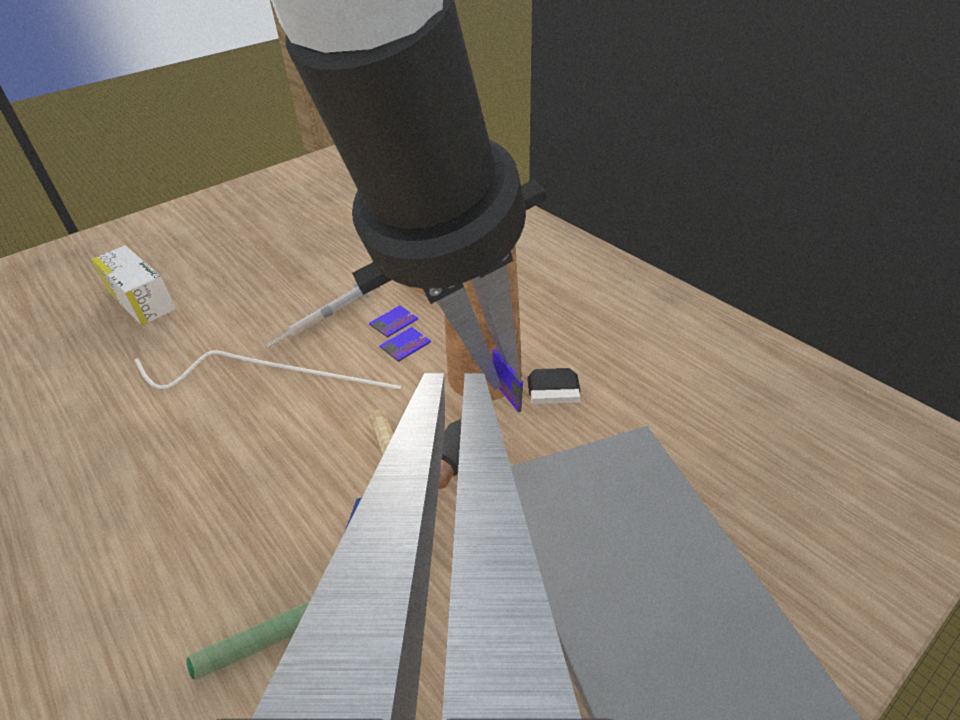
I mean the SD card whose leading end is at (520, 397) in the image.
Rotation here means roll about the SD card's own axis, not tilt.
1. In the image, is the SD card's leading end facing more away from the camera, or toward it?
toward
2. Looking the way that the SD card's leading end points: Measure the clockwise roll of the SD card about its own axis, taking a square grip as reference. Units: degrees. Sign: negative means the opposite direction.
-18
